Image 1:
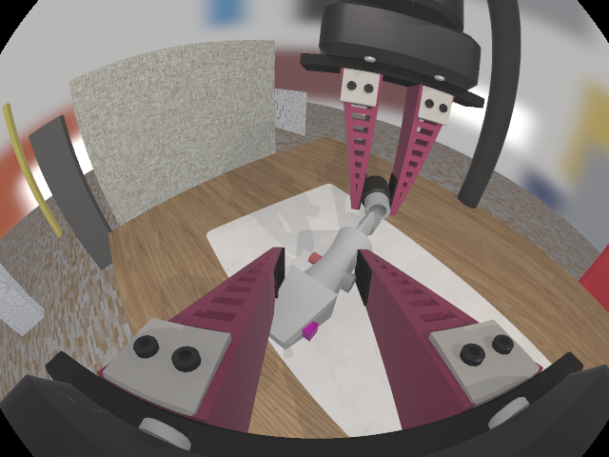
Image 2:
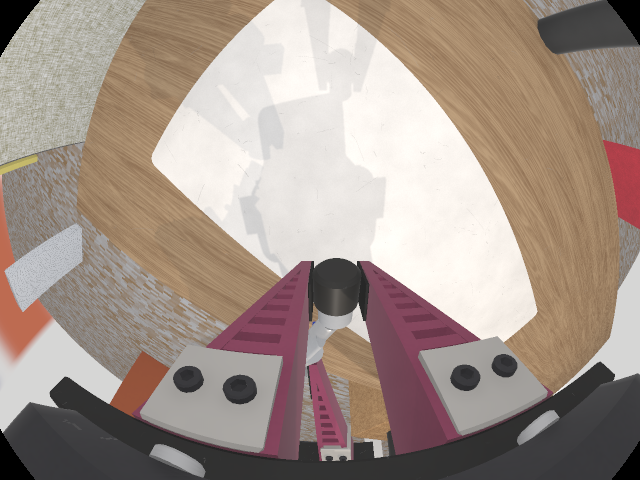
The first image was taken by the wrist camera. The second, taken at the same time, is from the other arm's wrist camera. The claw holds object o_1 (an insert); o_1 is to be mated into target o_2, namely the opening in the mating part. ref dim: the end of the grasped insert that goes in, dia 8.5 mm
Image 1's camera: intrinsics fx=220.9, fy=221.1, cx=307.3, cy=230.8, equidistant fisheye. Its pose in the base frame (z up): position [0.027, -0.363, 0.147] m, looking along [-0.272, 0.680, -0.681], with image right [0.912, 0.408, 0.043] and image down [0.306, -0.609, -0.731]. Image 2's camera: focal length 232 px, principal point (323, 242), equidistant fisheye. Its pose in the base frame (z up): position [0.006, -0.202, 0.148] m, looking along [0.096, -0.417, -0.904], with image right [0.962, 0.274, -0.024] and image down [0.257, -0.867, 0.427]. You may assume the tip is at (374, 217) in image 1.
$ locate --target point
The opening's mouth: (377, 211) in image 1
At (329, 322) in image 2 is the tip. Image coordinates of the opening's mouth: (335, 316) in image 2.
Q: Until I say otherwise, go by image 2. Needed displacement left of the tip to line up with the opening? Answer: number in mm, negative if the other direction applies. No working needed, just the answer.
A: -2

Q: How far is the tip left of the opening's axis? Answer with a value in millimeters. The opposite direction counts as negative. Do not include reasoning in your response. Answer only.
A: 2

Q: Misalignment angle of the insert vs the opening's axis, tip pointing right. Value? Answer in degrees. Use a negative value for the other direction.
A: 29.0

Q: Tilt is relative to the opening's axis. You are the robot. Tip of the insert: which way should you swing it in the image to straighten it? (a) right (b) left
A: b
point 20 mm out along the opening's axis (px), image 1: (380, 239)
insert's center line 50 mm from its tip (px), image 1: (318, 286)
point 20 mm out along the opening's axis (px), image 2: (333, 343)
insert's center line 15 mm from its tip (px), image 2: (313, 340)
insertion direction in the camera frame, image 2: [0.00, -0.86, -0.51]
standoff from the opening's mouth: 5 mm
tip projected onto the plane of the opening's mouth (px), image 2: (329, 315)
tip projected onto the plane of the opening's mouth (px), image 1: (373, 211)

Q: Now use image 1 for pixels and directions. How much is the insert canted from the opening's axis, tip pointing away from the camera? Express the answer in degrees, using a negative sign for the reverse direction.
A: 10.2
